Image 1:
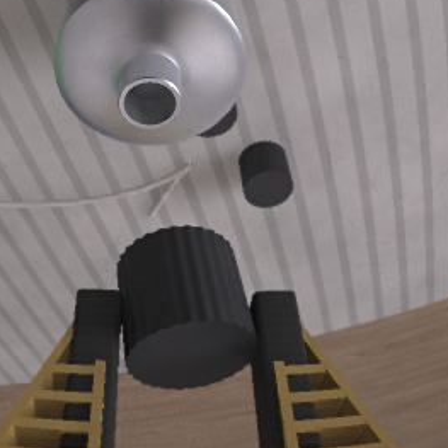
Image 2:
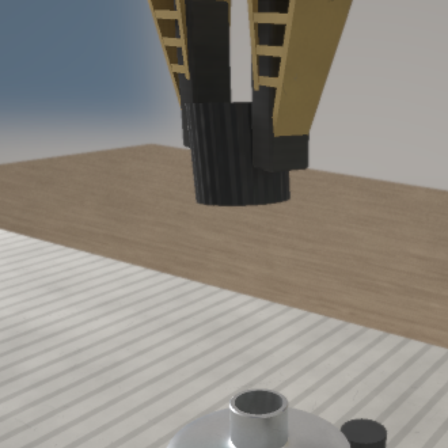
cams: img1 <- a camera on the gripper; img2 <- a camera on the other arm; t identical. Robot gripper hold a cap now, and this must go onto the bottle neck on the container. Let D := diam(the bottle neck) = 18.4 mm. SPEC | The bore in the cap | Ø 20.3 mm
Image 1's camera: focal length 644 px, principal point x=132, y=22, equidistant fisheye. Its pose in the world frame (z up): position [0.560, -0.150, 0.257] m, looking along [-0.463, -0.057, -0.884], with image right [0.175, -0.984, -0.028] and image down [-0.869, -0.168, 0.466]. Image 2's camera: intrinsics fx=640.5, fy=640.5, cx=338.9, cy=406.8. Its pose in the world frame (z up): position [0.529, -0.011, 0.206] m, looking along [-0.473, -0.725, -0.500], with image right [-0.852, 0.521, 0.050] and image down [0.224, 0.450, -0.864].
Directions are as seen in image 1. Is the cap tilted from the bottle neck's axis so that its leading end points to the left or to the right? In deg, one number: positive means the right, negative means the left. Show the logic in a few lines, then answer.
Leading end at x=175, y=265
20 mm back along its center line: x=189, y=342
If it were straight, that would be at x=177, y=342
The difference has a component of 11.9 px to the right
At about 5.24 px/mm, that's 11.9 / 5.24 = 2.3 mm
Its tail end leans asin(2.3 / 20) = 7° that way, so its leading end points to the left
Answer: -7

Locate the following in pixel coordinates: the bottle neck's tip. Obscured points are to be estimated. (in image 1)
x=149, y=104

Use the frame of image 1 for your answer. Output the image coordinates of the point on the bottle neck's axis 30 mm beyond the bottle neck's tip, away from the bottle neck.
x=149, y=173

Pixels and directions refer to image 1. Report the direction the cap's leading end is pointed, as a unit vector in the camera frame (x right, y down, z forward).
[-0.09, -0.47, 0.88]

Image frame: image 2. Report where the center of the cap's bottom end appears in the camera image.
x=243, y=200

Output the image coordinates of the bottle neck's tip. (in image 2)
x=258, y=402

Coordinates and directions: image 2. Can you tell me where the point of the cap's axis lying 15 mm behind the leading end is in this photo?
x=239, y=139

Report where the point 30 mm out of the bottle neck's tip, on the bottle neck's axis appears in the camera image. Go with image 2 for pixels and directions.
x=257, y=311

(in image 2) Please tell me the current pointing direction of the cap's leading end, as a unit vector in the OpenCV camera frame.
[0.02, 0.91, 0.42]

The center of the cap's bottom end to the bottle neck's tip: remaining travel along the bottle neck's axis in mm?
60.1 mm

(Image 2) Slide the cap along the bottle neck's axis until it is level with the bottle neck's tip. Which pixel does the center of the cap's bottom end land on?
x=248, y=394

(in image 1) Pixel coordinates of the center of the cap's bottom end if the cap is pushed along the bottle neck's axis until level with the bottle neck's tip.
x=170, y=104

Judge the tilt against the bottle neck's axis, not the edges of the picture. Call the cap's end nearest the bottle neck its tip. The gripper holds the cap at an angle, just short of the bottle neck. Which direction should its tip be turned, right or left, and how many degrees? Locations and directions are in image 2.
Left, 3 degrees

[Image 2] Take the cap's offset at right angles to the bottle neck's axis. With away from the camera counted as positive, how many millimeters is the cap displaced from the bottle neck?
4.9 mm

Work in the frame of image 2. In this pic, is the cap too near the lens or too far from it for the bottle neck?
Too far
